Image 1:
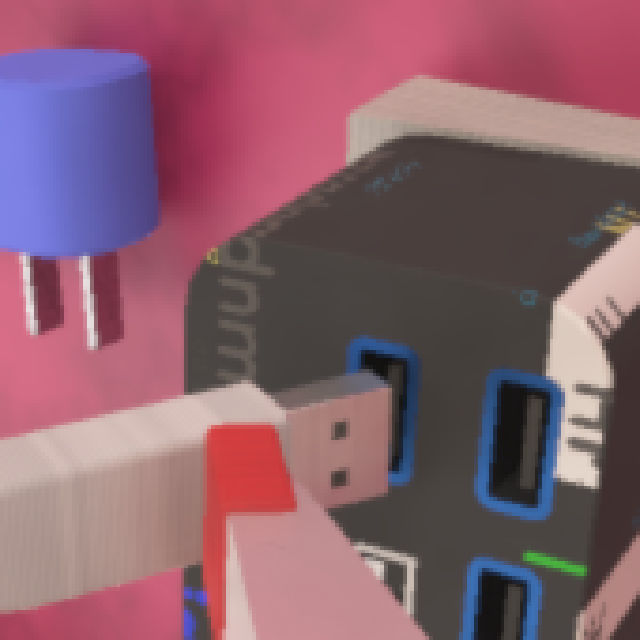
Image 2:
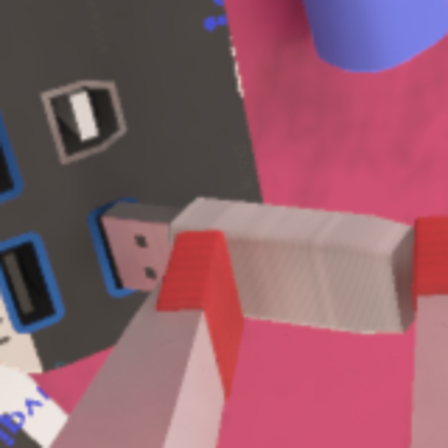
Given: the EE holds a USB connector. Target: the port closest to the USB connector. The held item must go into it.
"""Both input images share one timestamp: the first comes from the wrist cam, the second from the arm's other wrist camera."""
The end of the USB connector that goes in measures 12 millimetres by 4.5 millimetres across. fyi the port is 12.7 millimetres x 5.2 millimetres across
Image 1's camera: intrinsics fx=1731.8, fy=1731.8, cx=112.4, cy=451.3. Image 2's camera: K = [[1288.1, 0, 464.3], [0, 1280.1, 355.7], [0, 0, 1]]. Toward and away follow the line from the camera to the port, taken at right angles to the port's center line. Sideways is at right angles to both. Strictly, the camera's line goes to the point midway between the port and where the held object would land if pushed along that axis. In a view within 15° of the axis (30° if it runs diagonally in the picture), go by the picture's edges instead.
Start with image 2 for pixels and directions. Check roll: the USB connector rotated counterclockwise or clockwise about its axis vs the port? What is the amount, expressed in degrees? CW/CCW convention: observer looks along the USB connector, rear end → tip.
0°
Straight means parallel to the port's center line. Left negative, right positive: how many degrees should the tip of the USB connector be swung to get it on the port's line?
32°
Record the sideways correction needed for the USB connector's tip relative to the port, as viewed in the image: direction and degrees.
Right, 32°
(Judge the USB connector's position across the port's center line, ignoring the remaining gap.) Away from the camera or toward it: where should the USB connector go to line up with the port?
Away from it
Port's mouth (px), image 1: (380, 411)
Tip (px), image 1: (378, 431)
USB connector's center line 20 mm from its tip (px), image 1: (196, 478)
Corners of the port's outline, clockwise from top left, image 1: (360, 347), (409, 358), (401, 474), (353, 462)
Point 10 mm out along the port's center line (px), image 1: (337, 450)
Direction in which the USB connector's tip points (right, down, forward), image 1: [0.92, -0.22, 0.33]
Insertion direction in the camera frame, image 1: [0.53, -0.39, 0.75]
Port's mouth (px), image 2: (122, 247)
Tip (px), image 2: (120, 244)
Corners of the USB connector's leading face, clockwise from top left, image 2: (100, 216), (118, 200), (140, 271), (123, 288)
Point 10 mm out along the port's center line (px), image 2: (150, 277)
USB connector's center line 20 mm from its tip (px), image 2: (242, 259)
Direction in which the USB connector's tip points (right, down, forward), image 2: [-0.93, -0.13, 0.35]
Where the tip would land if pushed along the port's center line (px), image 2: (116, 240)
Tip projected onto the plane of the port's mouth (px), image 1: (385, 426)
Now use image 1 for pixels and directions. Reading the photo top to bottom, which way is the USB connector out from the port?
Toward the bottom
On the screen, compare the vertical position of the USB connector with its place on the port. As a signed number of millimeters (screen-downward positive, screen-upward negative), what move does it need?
-1 mm
